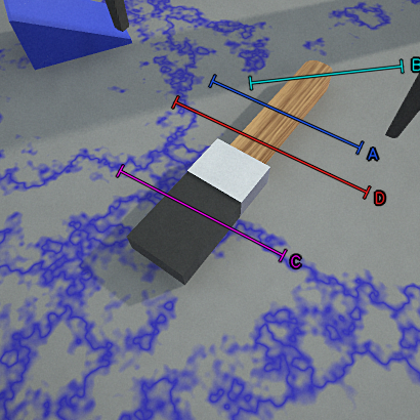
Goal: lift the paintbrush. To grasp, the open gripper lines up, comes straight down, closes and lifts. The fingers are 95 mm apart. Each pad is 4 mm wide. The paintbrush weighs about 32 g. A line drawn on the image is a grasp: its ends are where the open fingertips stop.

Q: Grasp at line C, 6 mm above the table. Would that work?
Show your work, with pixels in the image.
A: Open fingertips: [120, 170] and [282, 255]
Way in: clear.
The fingers overlap it by 6 mm from their tips.
Width at the pads: 32 mm
Once gripped, the pads press on it about 5° from head-on.
Weight: about 32 g
Center of mass: [241, 162], 37 mm horizontally from the middle of where it's gripped
The pads can hold that.
Answer: Yes.
